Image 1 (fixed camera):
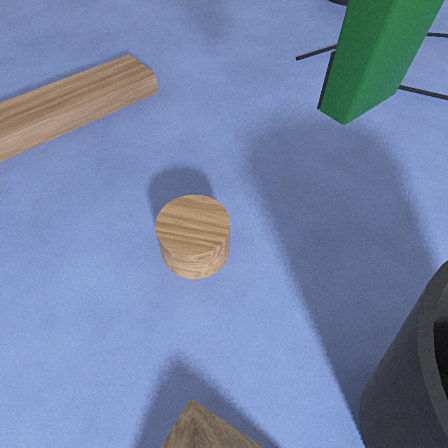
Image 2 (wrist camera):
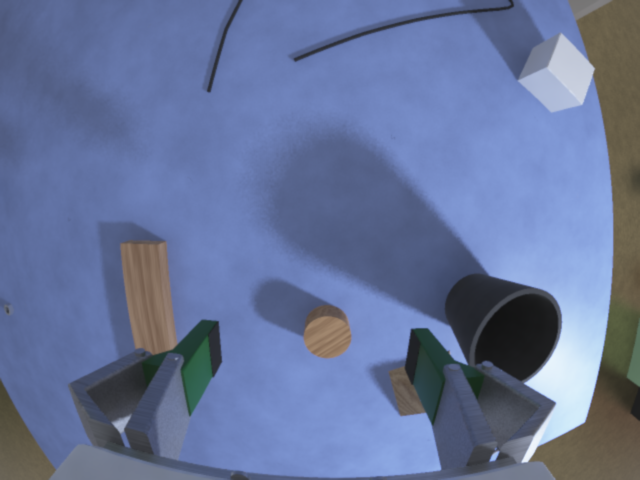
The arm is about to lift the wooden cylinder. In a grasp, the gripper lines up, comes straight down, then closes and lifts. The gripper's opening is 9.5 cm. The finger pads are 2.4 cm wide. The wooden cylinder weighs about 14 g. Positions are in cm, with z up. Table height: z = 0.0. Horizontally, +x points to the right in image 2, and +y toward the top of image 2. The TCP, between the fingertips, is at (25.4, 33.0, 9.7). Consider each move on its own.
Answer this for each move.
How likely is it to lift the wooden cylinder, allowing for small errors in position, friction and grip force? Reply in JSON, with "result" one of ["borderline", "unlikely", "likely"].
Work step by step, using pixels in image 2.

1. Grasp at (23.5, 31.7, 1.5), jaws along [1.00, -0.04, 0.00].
Open fingertips: (229, 306) and (355, 312)
Their height above the table: 1.5 cm
Way in: clear.
The fingers overlap it by 0.7 cm from their tips.
They only catch its edge, so the first finger pushes it aside.
Answer: {"result": "unlikely"}

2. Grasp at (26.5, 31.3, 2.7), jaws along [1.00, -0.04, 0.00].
Open fingertips: (264, 318) and (396, 322)
Their height above the table: 2.7 cm
Way in: clear.
Between the pads: nothing. They close 0.5 cm short of it.
Answer: {"result": "unlikely"}

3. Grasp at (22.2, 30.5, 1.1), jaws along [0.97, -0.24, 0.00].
Open fingertips: (216, 306) and (334, 335)
Their height above the table: 1.1 cm
Way in: a finger hits the wooden cylinder at (339, 329).
Answer: {"result": "unlikely"}

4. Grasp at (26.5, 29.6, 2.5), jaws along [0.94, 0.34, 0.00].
Open fingertips: (272, 359) and (392, 320)
Their height above the table: 2.5 cm
Way in: clear.
Between the pads: nothing. They close 0.2 cm short of it.
Answer: {"result": "unlikely"}
